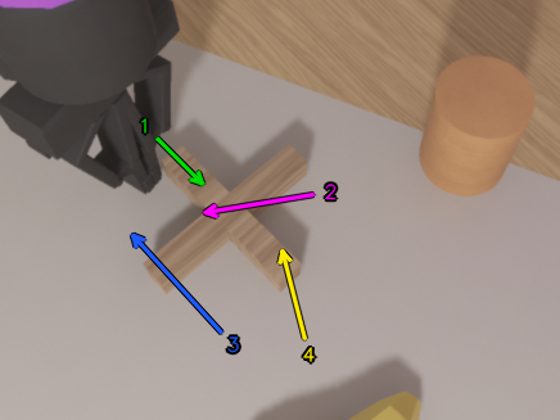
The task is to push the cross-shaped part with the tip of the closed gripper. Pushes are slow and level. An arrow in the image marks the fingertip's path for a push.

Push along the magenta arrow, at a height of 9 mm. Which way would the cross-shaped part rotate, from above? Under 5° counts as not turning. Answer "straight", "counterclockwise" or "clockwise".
counterclockwise
